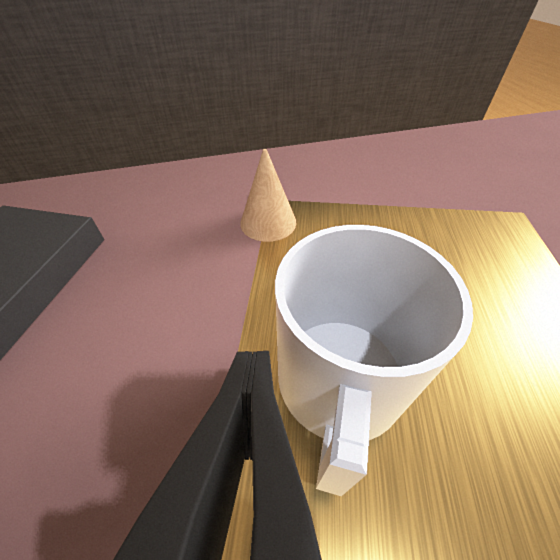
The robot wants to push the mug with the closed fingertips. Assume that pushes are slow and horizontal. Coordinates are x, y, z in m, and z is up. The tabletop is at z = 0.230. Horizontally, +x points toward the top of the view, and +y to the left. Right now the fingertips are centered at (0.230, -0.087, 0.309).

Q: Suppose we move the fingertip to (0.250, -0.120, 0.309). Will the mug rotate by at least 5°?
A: No
